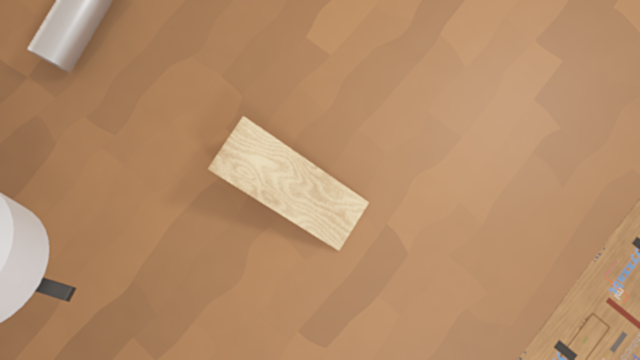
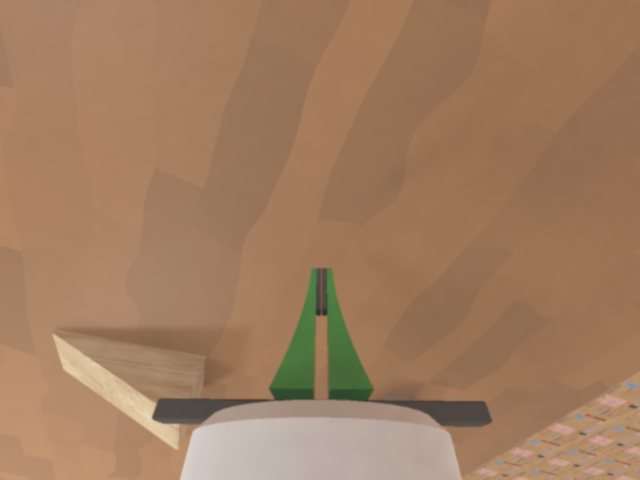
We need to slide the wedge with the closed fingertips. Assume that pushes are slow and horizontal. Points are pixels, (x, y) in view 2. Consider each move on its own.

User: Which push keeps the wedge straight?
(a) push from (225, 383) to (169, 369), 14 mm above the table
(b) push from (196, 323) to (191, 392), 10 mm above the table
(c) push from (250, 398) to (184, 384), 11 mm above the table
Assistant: (c)
